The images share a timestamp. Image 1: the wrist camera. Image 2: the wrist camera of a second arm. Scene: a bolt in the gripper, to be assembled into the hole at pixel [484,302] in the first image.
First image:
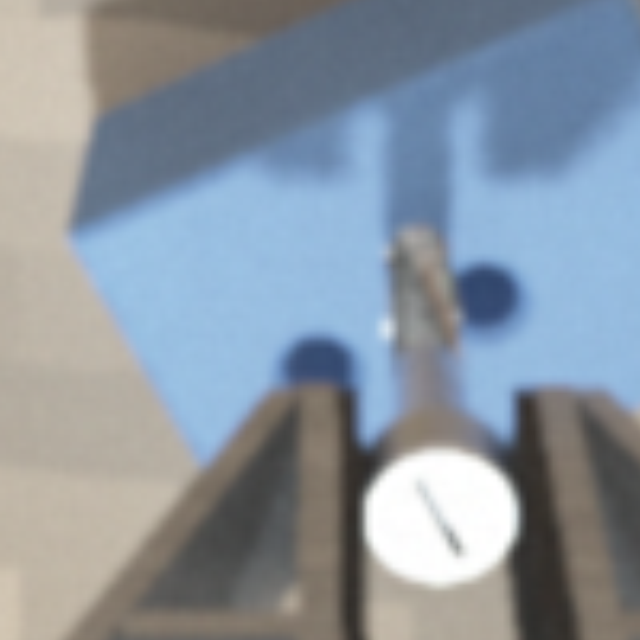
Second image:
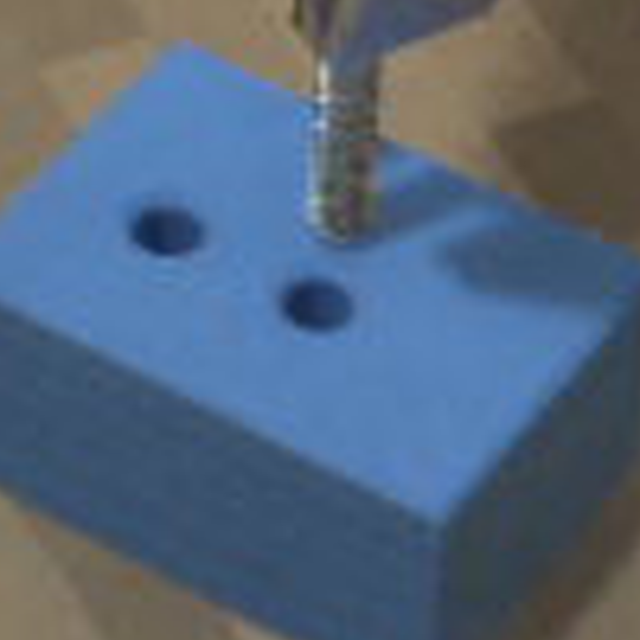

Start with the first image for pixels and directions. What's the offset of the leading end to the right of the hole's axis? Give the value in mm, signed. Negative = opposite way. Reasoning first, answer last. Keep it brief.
Leading end at [418, 255], hole at [484, 302]
Gap along the axis ≈ 1.3 mm
Pushed straight in, it lands at [417, 245]
Its miss has a component of 60.3 px to the left
Scale that way ≈ 16.81 px/mm
Offset = 60.3 / 16.81 = 3.6 mm
=> -3.6
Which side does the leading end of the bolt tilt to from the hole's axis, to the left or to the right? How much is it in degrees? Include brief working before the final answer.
Leading end at [418, 255]
20 mm back along its center line: [433, 437]
If it were straight, that would be at [433, 437]
The difference has a component of 0.0 px to the left
At about 19.73 px/mm, that's 0.0 / 19.73 = 0.0 mm
Its tail end leans asin(0.0 / 20) = 0° that way
=> 0°
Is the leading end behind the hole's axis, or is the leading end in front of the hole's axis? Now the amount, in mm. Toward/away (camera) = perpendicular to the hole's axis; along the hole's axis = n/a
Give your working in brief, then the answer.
The first image: leading end at [418, 255], hole at [484, 302]
The second image: leading end at [339, 219], hole at [319, 296]
Let g be the gap along the axis, d the offset away from the first image's camera, and s the offset to the right in the first image
s ≈ -3.6 mm
In the first image it looks -3.2 mm out along the axis: 0.48 g + 0.88 d + 0.02 s = -3.2
In the second image it looks 4.8 mm out along the axis: 0.7 g - 0.46 d - 0.54 s = 4.8
Solving: g = 1.3 mm, d = -4.3 mm
=> In front, 4.3 mm
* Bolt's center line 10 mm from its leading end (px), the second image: [346, 99]
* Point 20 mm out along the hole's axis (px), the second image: [333, 52]
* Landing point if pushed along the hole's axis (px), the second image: [338, 234]
